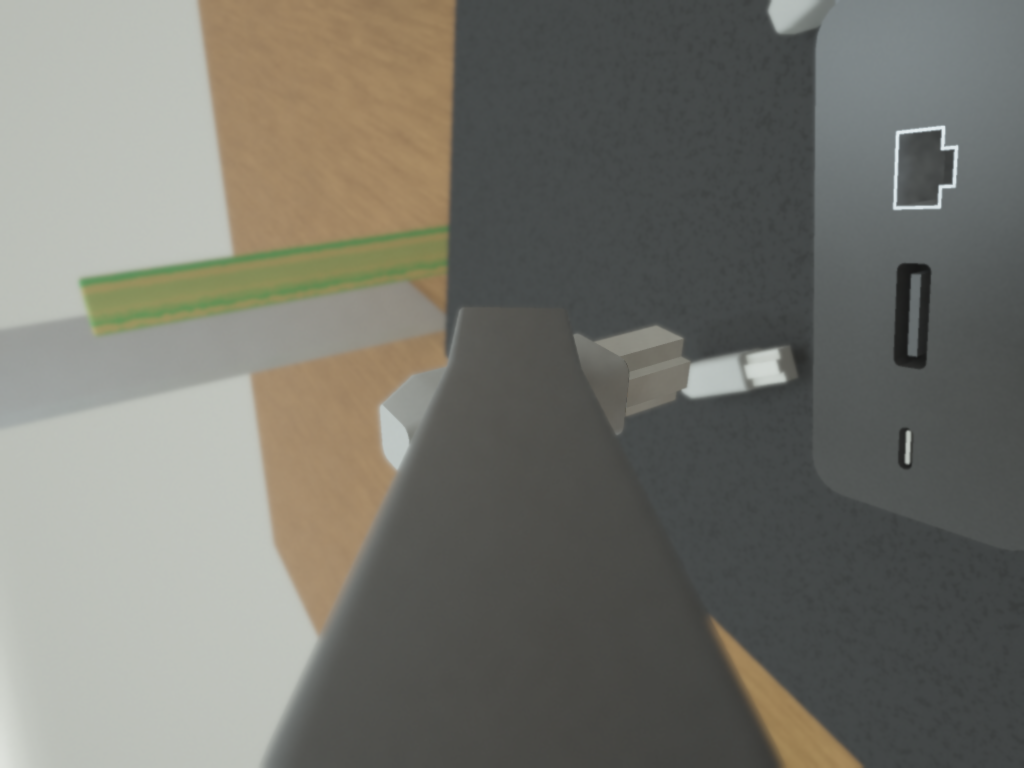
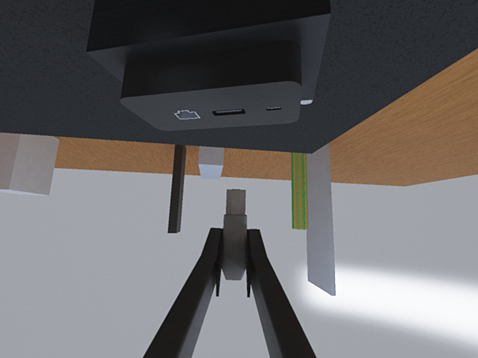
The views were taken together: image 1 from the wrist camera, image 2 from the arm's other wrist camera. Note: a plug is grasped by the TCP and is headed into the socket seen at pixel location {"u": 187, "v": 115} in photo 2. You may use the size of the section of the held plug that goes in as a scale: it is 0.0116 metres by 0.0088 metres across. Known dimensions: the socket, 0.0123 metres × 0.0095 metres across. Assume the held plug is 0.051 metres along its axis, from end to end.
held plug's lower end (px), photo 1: (667,362)
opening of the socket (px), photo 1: (918,169)
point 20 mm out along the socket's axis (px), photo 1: (846,180)
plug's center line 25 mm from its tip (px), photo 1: (549,397)
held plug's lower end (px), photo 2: (236,190)
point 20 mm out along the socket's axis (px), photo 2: (184,147)
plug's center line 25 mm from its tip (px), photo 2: (235,231)
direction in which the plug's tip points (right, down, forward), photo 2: [0.03, -0.98, 0.18]
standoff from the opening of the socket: 42.7 mm
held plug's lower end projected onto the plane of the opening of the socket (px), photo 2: (238,125)
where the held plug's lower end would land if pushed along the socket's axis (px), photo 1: (822,315)
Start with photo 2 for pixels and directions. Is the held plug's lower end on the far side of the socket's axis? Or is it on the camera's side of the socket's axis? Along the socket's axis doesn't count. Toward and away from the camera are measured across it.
far side
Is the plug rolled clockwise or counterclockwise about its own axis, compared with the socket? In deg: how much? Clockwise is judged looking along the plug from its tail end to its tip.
13.1° clockwise
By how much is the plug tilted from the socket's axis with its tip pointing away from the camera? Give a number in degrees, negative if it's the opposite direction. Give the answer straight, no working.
-0.1
